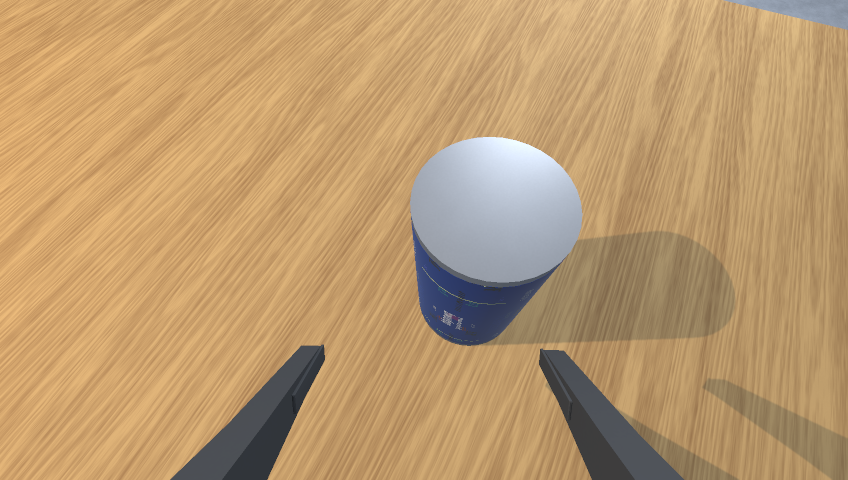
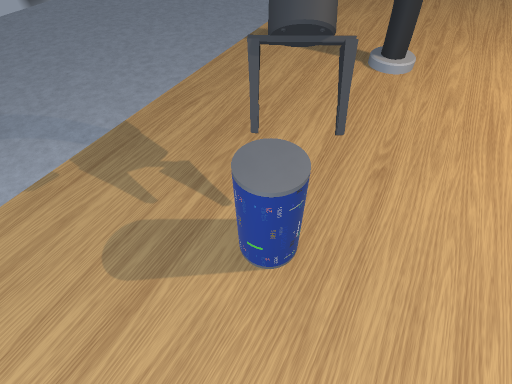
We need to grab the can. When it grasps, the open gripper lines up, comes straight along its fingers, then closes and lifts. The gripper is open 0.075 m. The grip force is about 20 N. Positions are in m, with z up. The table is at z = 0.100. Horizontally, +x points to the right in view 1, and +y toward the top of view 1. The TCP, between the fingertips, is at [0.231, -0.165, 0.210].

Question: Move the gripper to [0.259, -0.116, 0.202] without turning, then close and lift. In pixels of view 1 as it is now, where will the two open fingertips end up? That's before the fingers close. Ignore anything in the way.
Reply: [407, 236] and [582, 238]

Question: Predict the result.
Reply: It's held firmly, and lifts cleanly.
